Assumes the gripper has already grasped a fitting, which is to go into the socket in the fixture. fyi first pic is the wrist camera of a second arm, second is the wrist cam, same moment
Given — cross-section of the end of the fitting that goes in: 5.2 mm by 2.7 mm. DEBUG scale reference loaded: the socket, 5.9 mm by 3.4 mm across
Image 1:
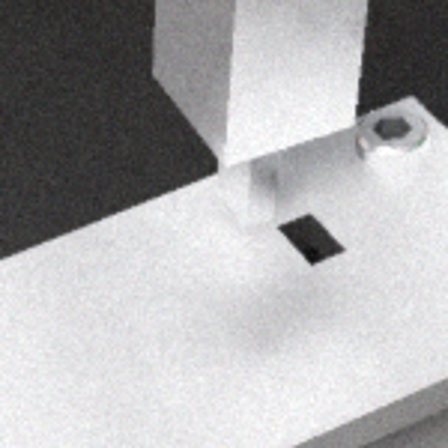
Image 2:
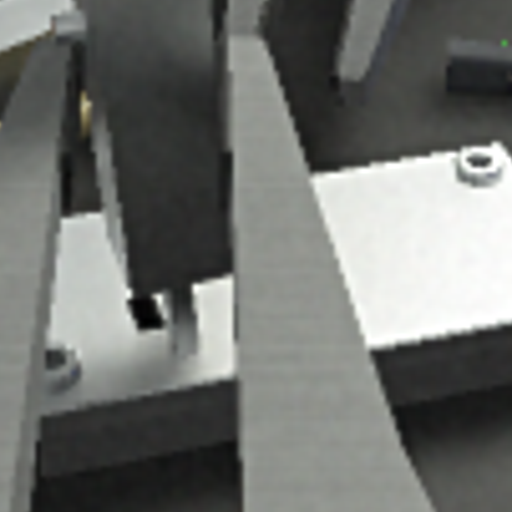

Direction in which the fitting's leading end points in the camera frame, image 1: [-0.06, 0.67, 0.74]

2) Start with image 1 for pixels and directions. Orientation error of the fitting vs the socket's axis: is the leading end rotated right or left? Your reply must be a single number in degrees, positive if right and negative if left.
-7
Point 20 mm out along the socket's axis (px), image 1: (299, 41)

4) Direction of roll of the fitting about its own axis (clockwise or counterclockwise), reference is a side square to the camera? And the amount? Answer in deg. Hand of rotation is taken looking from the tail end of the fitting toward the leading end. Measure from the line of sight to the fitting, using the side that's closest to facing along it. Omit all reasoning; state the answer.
Counterclockwise, 32°

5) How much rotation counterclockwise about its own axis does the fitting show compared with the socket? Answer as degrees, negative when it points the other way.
-1
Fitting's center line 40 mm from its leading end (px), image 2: (141, 19)
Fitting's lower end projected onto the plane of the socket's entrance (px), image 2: (184, 345)

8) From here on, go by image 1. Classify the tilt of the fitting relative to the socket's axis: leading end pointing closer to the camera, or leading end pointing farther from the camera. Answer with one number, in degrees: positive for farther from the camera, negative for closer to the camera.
+3

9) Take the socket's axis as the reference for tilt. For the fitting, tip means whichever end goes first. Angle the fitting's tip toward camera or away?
toward
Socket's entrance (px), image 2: (146, 313)
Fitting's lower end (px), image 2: (184, 342)
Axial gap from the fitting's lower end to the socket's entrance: 0.5 mm

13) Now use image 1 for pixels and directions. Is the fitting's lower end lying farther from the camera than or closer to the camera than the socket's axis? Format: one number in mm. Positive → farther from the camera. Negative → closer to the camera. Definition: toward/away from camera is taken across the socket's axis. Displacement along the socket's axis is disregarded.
+4.4
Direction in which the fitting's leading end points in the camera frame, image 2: [0.10, 0.92, 0.39]
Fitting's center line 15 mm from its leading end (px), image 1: (255, 66)
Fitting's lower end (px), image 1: (244, 205)

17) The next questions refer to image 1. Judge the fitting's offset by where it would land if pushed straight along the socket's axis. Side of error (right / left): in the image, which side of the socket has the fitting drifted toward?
Left

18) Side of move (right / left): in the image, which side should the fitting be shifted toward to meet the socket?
Right

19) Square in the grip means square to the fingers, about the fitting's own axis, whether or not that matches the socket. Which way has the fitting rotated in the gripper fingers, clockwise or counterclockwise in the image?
Counterclockwise
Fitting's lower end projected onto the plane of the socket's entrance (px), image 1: (245, 209)
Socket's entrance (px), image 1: (311, 238)
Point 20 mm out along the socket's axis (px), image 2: (143, 169)
